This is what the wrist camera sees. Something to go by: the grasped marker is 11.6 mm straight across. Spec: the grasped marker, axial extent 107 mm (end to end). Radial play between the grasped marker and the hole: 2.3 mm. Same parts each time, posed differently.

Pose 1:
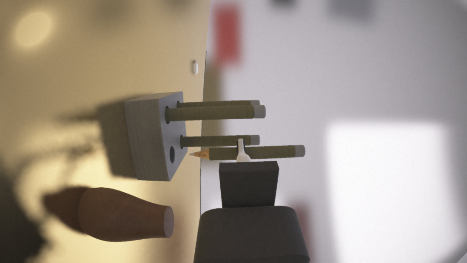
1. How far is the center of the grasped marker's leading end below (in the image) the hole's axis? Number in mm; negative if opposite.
0
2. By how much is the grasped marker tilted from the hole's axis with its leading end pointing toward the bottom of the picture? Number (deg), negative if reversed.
0.0
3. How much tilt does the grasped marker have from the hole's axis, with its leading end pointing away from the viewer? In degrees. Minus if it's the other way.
0.0
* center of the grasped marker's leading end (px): [189, 154]
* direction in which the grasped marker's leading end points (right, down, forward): [-1.00, 0.03, 0.01]

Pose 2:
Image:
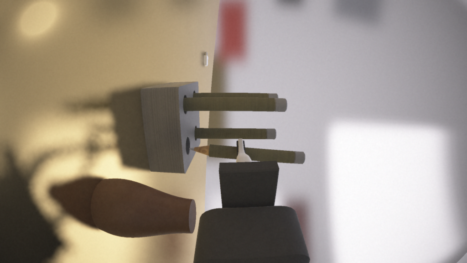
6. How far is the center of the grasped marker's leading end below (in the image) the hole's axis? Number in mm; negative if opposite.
3
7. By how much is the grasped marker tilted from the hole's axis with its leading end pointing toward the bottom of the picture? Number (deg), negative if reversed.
-4.3
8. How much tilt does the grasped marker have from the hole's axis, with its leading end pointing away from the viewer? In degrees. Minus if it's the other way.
0.7
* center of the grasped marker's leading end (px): [189, 148]
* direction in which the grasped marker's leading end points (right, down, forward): [-1.00, -0.08, 0.04]

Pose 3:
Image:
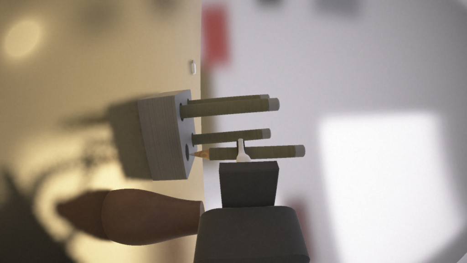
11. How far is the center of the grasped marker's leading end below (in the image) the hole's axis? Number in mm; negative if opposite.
2
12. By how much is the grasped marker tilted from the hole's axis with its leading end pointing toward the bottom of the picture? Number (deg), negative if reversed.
-3.4
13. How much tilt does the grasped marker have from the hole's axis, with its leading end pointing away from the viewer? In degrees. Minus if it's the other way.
1.8
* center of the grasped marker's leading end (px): [189, 154]
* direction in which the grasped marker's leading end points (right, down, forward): [-1.00, 0.03, 0.01]

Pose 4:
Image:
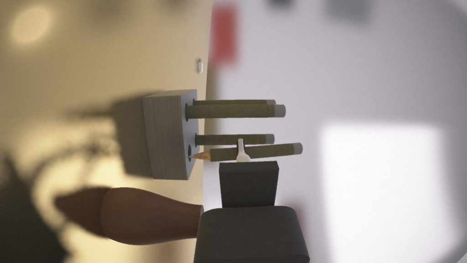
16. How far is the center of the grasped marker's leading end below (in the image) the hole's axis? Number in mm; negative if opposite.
4
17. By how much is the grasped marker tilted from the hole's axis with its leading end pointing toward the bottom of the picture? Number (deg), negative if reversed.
3.0
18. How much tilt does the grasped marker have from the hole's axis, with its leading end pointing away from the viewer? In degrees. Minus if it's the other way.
-6.5
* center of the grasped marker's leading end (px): [188, 156]
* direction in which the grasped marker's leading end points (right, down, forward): [-0.99, 0.06, -0.14]

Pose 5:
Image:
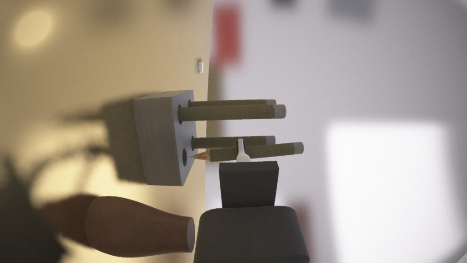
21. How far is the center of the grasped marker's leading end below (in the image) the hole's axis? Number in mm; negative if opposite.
0
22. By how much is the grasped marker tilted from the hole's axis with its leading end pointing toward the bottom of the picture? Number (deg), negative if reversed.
3.0
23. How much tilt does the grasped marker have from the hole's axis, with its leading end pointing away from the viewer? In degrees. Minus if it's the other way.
-4.4
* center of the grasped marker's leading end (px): [189, 157]
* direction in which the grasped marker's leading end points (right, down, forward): [-0.99, 0.07, -0.07]
